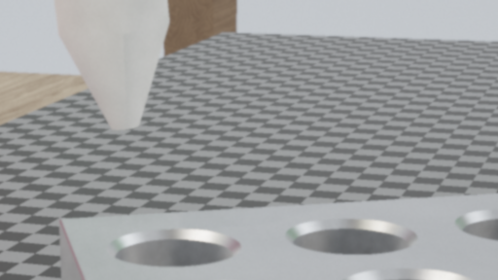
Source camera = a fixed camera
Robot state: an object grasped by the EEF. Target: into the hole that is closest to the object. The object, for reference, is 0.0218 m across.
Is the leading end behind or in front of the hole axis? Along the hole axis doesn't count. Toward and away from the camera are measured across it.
behind
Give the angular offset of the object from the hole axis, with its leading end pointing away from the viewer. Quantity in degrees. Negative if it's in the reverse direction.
-2.4
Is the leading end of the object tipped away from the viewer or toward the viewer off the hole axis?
toward
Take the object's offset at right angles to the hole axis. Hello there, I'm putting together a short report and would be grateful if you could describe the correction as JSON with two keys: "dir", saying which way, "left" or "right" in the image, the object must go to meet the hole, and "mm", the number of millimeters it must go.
{"dir": "right", "mm": 9.3}
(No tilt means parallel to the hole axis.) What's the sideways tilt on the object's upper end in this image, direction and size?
Left, 5.2°
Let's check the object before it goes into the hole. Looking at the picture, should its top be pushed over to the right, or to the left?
Right
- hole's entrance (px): (174, 247)
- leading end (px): (125, 127)
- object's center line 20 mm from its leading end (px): (113, 25)
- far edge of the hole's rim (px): (172, 231)
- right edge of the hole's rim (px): (232, 246)
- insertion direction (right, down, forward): [0.01, 0.95, 0.31]
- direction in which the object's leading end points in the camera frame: [0.11, 0.96, 0.27]
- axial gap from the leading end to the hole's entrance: 23.6 mm
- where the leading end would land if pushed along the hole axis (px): (127, 241)
